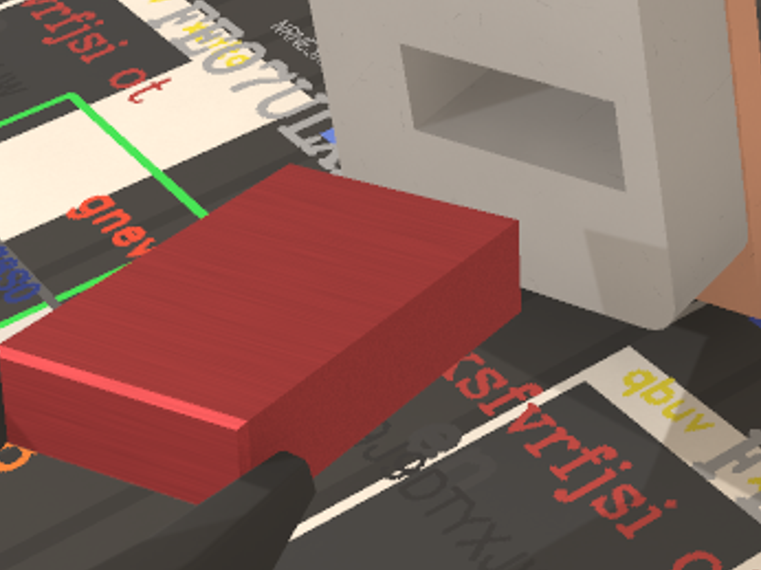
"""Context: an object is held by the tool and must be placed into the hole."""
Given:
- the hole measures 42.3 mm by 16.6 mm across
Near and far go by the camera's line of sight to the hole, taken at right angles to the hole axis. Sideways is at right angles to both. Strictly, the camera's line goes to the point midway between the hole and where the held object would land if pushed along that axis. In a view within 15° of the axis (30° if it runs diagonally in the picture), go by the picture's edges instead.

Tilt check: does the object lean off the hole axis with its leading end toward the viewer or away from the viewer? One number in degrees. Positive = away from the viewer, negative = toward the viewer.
11

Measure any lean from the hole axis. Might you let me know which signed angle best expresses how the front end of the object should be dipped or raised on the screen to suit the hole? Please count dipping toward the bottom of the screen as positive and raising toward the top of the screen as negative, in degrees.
-4°

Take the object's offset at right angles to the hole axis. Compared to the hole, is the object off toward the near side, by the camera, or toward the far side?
Toward the near side, 6.0 mm.

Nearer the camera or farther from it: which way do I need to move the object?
Farther from it.
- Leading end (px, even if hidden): (407, 233)
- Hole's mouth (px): (510, 116)
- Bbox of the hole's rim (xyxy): [399, 43, 626, 192]
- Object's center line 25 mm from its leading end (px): (304, 305)
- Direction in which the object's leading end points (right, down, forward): [0.47, -0.28, 0.83]
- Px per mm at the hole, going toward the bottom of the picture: 6.3
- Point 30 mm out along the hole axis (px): (391, 216)
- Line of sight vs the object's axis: 43°
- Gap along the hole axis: 34.1 mm
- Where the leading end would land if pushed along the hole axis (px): (543, 116)
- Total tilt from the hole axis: 11°
